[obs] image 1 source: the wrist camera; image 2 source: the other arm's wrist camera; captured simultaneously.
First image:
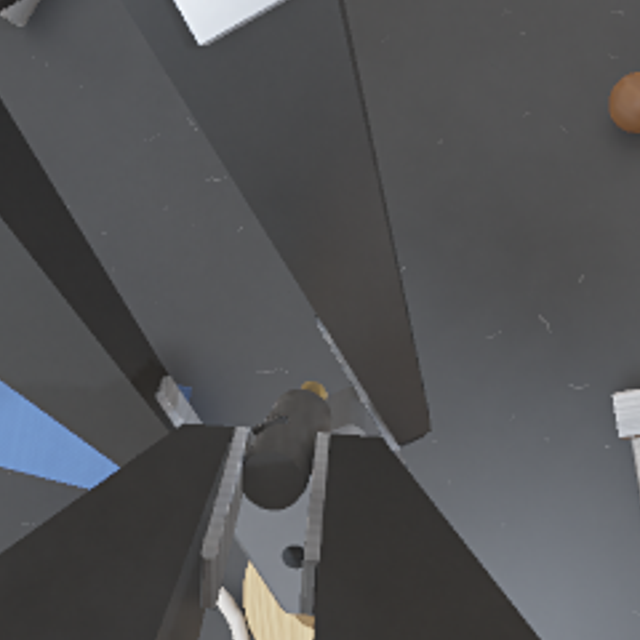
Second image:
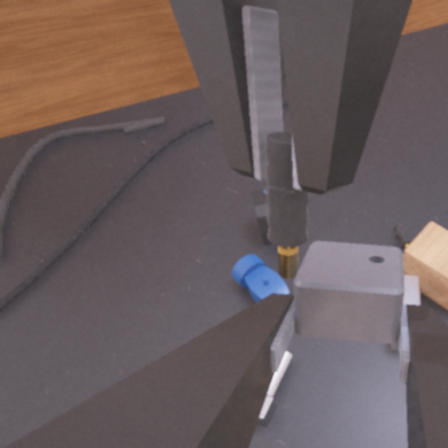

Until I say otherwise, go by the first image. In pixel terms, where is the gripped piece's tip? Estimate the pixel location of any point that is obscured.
(312, 394)
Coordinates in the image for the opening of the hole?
(295, 557)
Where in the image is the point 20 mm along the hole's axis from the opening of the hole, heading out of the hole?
(283, 635)
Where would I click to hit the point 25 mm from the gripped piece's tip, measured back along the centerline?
(278, 466)
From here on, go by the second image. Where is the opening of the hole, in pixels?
(376, 259)
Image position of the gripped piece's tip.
(288, 273)
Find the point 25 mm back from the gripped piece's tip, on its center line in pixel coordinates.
(288, 160)
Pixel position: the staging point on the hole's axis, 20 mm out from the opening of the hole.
(382, 190)
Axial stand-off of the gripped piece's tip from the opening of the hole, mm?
7.8 mm
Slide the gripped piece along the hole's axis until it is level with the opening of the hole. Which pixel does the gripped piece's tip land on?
(289, 304)
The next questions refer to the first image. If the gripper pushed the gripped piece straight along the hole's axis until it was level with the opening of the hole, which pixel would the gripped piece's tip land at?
(316, 372)
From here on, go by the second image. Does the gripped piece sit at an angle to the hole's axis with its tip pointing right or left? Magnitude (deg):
Left, 2.1 degrees
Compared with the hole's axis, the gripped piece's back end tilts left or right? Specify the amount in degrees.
Right, 2.1 degrees
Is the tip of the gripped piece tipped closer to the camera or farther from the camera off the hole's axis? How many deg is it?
Farther, 6.2 degrees
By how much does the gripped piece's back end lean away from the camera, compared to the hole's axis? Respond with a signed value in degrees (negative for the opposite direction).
-6.2
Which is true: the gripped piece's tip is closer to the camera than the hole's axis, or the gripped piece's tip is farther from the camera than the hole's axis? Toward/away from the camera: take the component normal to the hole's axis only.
Closer
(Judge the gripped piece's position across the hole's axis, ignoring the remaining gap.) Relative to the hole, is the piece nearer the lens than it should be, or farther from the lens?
Nearer
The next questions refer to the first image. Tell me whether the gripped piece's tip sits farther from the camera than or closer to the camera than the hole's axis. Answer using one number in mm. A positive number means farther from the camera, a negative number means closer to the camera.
-33.5
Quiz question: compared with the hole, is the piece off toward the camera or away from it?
Toward it
